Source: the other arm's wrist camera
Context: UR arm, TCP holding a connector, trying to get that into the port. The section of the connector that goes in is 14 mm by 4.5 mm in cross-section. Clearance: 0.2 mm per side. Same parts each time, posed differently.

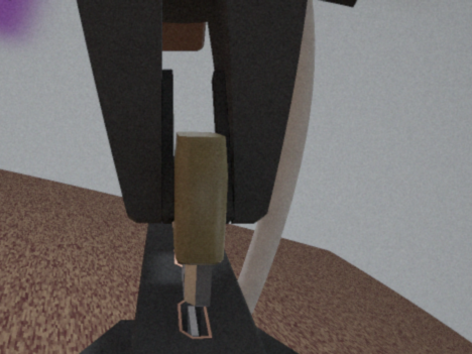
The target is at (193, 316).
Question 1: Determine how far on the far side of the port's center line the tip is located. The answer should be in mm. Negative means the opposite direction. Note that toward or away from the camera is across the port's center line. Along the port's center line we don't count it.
0.0
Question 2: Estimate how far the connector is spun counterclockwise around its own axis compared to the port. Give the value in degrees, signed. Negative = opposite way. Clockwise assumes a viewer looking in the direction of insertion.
0.0
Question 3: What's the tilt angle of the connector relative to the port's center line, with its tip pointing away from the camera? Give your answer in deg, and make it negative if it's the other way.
0.0
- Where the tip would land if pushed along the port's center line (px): (193, 316)

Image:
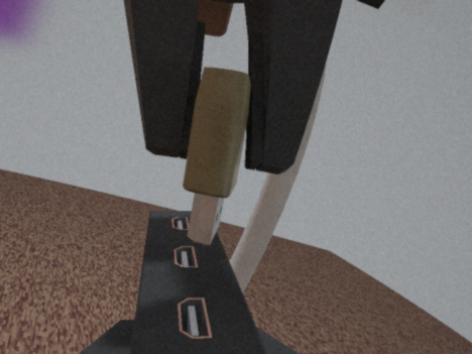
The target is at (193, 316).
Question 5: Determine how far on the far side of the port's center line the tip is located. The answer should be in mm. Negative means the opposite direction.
2.8
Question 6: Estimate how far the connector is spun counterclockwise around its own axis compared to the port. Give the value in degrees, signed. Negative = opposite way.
-15.3
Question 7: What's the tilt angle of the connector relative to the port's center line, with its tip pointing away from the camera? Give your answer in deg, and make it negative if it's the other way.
-0.9
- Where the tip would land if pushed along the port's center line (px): (199, 310)

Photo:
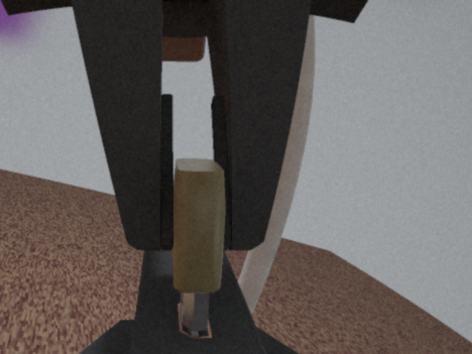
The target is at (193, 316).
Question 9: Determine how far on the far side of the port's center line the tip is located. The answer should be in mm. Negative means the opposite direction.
0.0
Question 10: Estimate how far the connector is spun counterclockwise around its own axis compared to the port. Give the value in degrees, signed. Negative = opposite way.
0.0
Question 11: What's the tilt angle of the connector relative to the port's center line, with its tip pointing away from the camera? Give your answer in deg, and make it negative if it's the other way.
0.0
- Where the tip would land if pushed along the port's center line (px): (192, 316)

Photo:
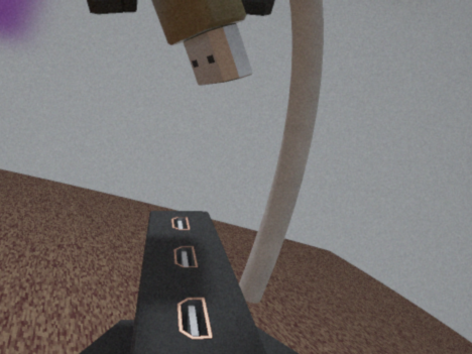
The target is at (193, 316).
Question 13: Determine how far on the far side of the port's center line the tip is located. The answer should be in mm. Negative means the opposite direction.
2.0
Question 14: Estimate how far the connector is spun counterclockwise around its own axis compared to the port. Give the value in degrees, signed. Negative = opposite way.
19.7
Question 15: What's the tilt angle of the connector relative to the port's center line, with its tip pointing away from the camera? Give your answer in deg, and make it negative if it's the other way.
9.8
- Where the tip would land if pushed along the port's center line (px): (211, 312)

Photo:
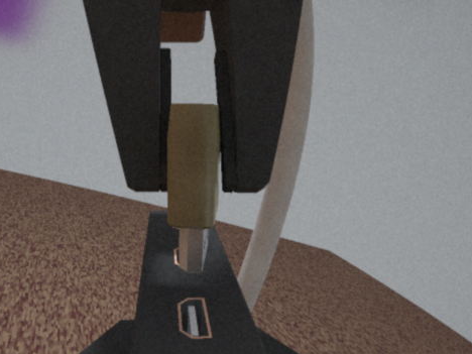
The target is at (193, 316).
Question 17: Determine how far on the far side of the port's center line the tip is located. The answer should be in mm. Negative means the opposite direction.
3.3
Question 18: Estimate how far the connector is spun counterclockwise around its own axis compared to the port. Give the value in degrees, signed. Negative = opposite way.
-10.7
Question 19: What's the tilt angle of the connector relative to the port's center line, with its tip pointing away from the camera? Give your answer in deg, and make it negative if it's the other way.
0.0
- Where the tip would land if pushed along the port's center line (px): (191, 308)

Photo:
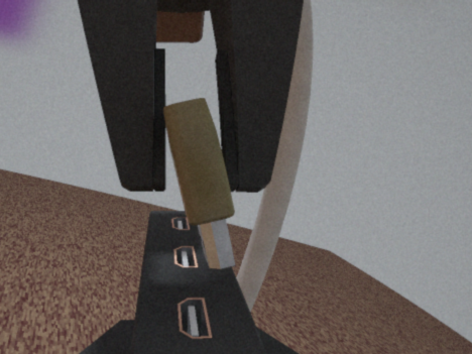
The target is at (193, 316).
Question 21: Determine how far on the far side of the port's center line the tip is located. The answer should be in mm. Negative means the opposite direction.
2.2
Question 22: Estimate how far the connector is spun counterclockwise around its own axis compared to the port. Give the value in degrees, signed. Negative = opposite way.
0.4
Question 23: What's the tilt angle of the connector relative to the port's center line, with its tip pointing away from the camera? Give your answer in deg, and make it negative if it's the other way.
-7.0
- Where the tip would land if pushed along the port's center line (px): (214, 312)

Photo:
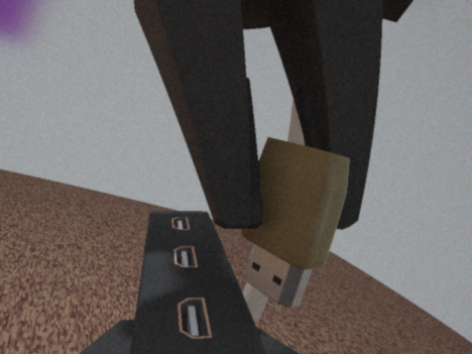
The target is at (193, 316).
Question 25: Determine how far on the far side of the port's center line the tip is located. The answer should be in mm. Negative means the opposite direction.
3.6
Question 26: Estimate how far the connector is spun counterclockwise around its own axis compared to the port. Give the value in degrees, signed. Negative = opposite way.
29.4
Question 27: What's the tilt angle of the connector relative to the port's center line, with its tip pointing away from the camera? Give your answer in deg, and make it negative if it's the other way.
-2.6
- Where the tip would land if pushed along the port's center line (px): (264, 313)

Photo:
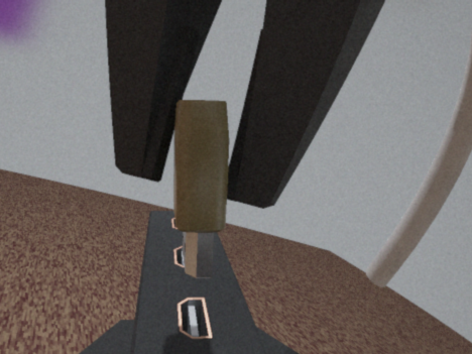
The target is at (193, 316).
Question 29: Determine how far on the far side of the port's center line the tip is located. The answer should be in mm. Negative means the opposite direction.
0.1
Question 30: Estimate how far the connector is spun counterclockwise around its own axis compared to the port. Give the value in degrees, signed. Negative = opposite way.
0.0
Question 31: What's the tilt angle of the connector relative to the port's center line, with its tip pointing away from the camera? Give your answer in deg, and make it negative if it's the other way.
0.0
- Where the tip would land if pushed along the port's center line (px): (193, 316)
